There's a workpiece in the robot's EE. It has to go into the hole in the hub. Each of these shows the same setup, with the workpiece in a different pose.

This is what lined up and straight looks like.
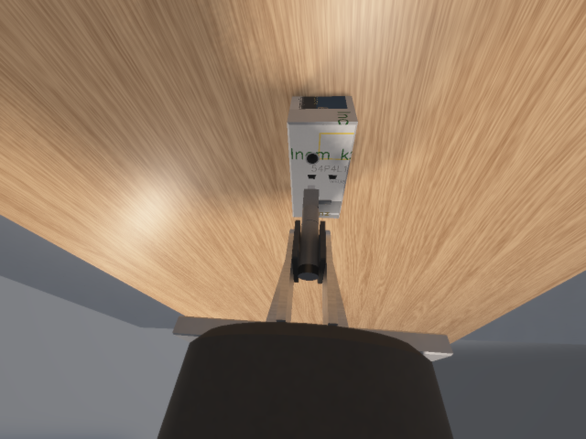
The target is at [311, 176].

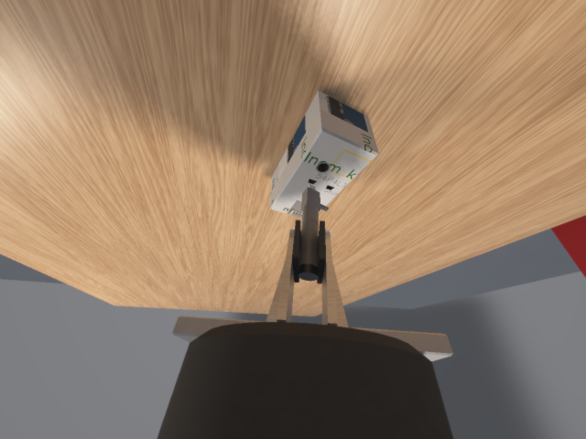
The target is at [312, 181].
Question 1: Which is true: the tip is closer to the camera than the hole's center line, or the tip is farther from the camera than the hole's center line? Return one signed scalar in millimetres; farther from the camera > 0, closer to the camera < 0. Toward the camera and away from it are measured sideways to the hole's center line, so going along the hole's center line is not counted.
-1
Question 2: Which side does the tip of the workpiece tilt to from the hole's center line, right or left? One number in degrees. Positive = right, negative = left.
3.0
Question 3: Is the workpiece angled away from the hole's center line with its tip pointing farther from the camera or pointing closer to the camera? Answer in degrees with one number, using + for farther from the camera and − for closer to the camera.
8.4

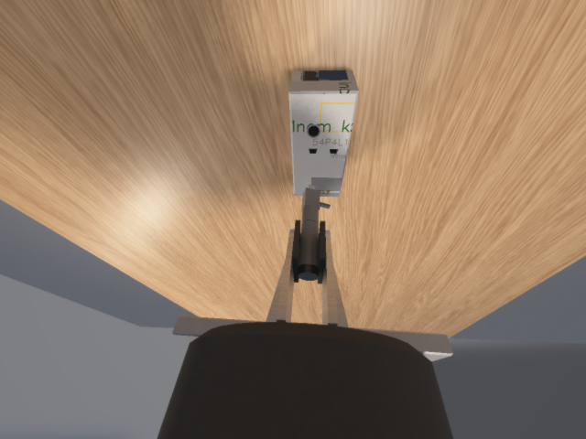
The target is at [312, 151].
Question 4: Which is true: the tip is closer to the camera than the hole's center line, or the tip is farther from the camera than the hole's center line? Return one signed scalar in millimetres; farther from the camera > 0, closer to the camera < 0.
9
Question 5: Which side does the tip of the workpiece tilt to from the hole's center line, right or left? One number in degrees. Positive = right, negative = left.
0.0
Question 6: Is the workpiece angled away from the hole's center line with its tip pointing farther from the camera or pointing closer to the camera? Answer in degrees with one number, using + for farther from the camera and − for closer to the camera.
0.0

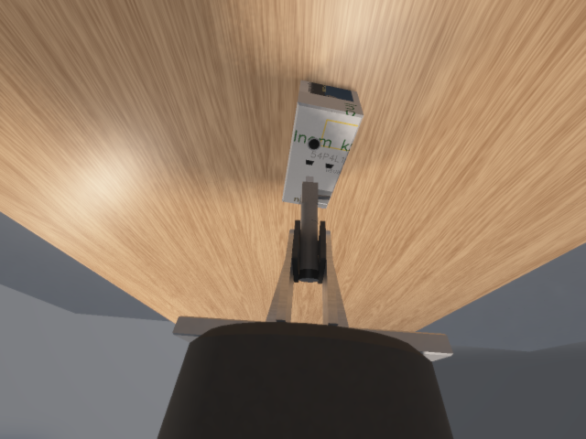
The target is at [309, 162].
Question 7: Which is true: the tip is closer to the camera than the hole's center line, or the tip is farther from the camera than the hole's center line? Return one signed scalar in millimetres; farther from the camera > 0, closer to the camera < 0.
-3
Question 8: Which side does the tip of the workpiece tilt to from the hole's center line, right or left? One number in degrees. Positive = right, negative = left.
-1.8
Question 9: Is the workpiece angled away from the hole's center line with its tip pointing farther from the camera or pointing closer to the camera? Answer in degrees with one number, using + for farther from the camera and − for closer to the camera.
-11.3

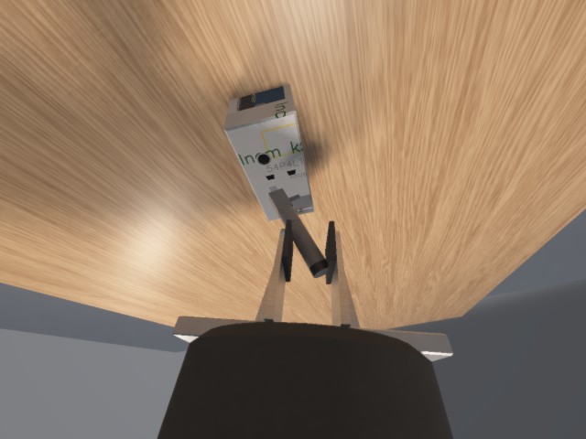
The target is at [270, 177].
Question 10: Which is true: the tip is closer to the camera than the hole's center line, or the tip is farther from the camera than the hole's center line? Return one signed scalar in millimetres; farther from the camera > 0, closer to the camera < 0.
2
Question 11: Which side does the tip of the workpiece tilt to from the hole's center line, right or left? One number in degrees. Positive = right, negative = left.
-20.4
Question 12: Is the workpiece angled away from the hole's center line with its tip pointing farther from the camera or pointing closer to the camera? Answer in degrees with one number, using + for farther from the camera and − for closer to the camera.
-0.9

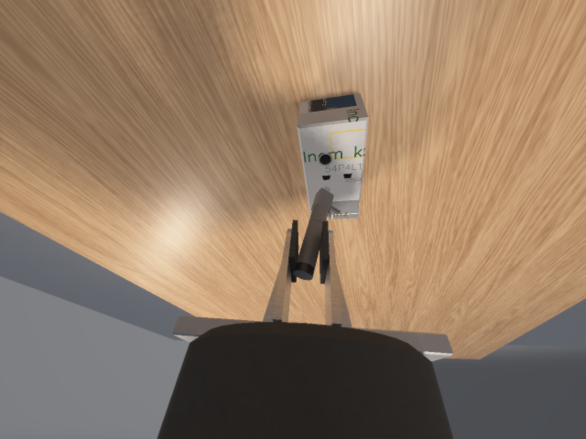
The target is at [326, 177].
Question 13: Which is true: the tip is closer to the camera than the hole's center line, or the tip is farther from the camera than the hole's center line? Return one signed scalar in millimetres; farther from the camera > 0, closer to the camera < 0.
0
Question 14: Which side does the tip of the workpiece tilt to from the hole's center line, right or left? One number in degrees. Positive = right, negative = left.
11.0
